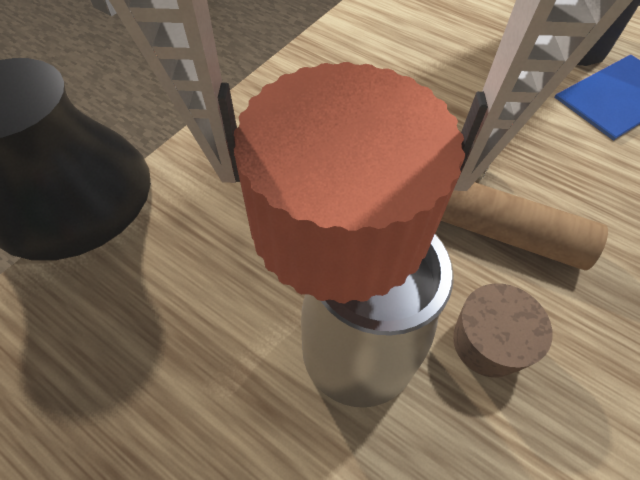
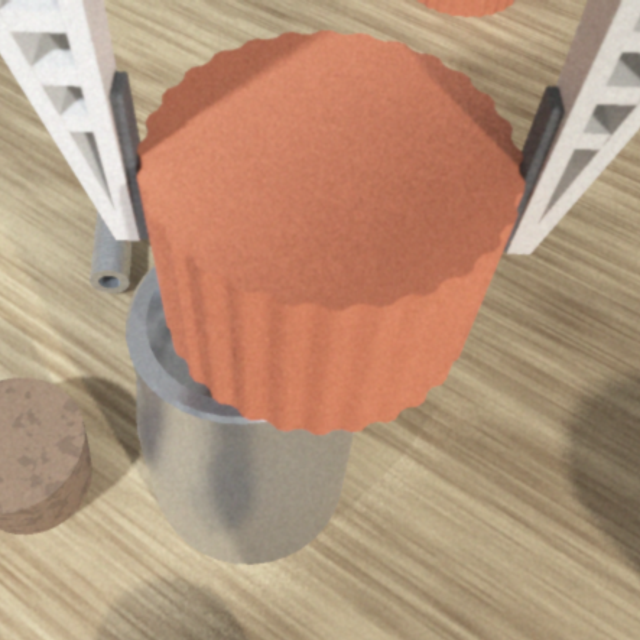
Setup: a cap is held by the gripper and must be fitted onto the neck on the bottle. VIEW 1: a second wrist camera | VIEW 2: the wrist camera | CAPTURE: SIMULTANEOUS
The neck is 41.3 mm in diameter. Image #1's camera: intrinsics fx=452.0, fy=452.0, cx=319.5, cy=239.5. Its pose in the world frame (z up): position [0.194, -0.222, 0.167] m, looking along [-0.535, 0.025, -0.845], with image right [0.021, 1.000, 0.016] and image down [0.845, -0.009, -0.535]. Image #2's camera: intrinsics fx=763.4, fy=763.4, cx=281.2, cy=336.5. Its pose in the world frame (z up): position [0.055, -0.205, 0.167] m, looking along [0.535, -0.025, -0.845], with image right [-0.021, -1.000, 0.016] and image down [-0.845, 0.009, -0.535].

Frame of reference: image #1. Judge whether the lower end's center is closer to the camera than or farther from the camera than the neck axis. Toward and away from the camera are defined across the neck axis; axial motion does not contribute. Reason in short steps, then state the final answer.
Image #1: lower end at x=340, y=220, neck at x=381, y=265
Image #2: lower end at x=316, y=297, neck at x=241, y=316
Let g be the gap along the axis, d the offset away from image #1's camera, and s the offset to the right in image #1
s ≈ -13.3 mm
In image #1 it looks 8.5 mm out along the axis: 0.51 g + 0.86 d + 0.09 s = 8.5
In image #2 it looks 2.5 mm out along the axis: 0.56 g - 0.8 d + 0.22 s = 2.5
Solving: g = 14.0 mm, d = 3.0 mm
Answer: Farther
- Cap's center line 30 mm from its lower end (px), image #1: x=348, y=139
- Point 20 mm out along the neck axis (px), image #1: x=392, y=226
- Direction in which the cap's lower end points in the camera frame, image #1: [-0.02, 0.54, 0.84]
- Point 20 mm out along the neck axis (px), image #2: x=238, y=245
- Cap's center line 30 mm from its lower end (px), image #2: x=329, y=158
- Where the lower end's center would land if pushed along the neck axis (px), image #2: x=312, y=344
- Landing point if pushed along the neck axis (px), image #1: x=338, y=248
